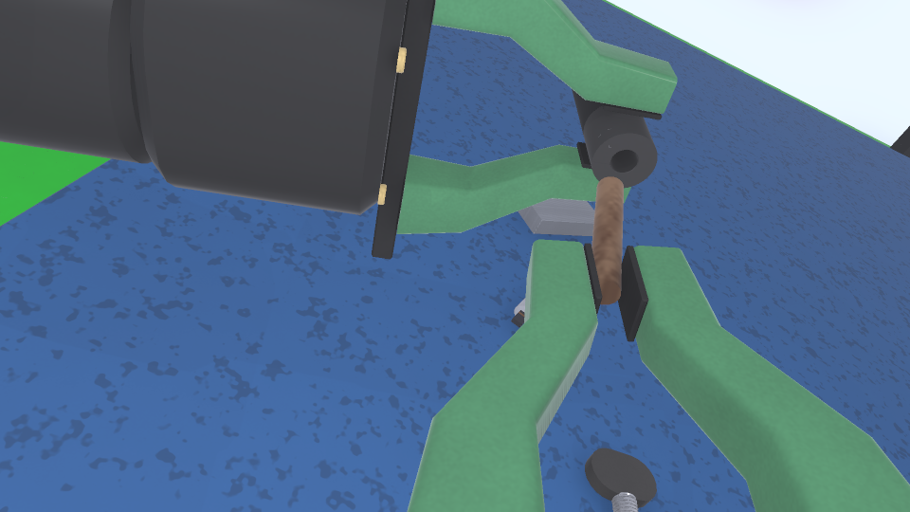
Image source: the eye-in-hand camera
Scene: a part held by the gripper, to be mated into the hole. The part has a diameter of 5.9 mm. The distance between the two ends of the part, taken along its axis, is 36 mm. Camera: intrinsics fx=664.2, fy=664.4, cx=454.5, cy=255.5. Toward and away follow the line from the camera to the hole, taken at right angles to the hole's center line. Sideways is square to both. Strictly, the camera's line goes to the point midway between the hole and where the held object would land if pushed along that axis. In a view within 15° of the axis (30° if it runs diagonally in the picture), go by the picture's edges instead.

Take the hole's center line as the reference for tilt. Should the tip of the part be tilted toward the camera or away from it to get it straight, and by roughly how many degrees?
Toward the camera, 7°
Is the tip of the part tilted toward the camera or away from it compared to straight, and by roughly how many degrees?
Away from the camera, 7°
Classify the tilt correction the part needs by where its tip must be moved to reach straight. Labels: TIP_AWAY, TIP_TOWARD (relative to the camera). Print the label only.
TIP_TOWARD
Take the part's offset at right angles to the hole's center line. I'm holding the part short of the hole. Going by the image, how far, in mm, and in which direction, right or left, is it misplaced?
4.7 mm, left
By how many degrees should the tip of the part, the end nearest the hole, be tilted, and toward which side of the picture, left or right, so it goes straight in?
9° to the left
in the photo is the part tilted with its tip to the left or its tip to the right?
right
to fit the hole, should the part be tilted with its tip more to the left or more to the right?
left
